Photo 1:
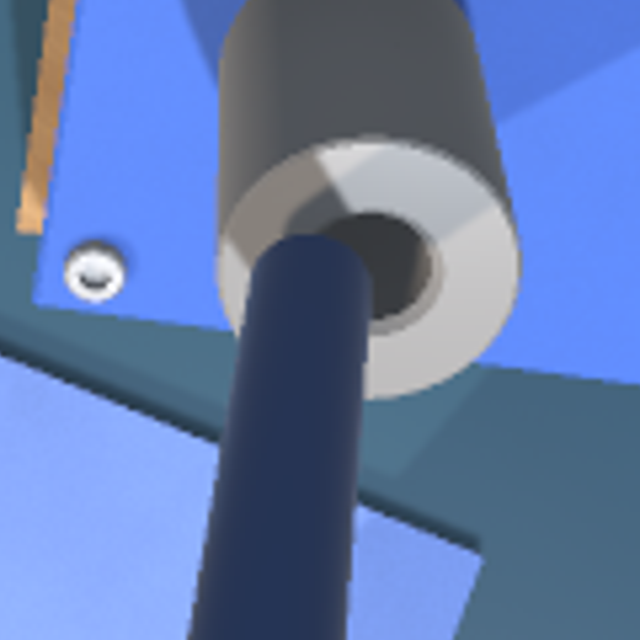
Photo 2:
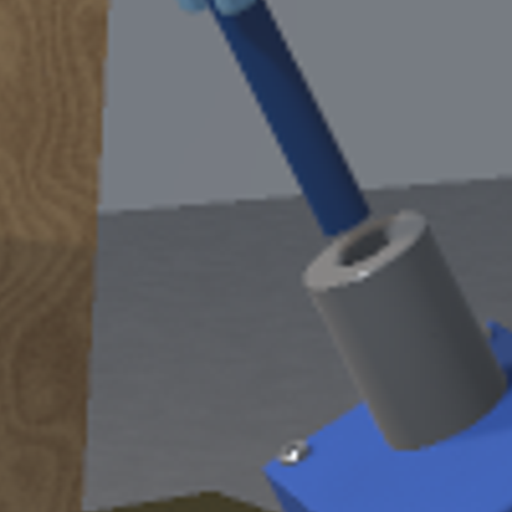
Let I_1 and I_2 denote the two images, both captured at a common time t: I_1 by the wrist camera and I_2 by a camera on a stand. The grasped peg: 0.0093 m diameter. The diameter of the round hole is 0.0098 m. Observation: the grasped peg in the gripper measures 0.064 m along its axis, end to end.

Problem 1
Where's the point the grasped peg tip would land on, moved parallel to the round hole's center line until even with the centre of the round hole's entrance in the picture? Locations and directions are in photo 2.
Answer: [357, 242]

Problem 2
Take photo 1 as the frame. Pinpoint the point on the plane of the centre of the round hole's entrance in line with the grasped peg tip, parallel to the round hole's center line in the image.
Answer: [308, 260]

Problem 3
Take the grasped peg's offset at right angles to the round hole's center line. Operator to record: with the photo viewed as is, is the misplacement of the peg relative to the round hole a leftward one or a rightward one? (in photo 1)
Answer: Leftward

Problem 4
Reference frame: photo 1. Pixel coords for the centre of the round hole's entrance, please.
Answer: [369, 273]

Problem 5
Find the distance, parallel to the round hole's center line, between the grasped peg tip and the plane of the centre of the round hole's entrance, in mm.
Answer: 3.8 mm

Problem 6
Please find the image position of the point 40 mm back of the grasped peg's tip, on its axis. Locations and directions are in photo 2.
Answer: [245, 20]

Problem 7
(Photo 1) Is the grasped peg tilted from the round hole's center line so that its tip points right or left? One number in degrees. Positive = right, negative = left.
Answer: 5

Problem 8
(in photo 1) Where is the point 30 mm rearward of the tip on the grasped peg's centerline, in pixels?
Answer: [279, 537]

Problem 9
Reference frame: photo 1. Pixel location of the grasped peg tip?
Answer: [310, 288]

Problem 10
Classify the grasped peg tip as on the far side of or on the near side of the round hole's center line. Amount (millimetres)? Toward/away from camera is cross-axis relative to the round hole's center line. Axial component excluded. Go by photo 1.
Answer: Near side, 1.6 mm

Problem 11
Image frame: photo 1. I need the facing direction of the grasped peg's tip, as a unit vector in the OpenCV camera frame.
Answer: [0.08, -0.33, 0.94]

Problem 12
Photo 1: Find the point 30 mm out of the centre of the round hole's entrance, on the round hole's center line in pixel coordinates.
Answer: [395, 529]

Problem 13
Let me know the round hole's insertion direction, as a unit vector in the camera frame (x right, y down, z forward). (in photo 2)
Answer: [0.43, 0.89, 0.14]

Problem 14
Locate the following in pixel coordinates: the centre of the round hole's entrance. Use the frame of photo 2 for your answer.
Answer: [364, 248]

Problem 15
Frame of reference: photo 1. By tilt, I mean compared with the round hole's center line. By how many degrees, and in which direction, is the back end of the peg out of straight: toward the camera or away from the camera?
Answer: 3°, toward the camera

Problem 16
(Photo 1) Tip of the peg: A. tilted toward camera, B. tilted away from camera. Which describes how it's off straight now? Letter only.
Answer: B

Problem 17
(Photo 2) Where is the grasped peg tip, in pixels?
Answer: [348, 223]
